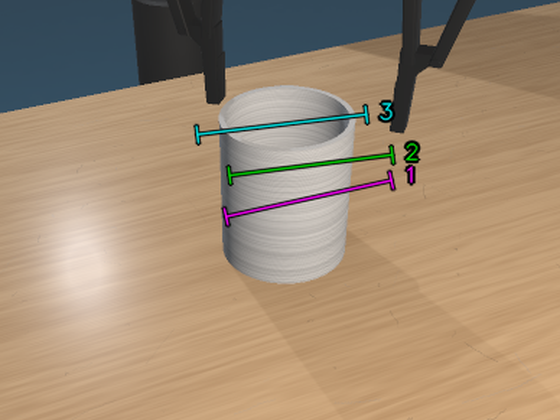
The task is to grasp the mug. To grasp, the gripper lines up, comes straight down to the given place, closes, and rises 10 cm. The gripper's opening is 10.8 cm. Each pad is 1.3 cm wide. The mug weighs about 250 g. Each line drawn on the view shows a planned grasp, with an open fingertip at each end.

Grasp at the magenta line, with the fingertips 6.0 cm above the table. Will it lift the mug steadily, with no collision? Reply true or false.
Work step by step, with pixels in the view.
Open fingertips: (226, 216) and (391, 180)
Way in: clear.
The fingers overlap it by 3.7 cm from their tips.
They meet a corner or a slope.
That's too steep for friction to hold.
Answer: false
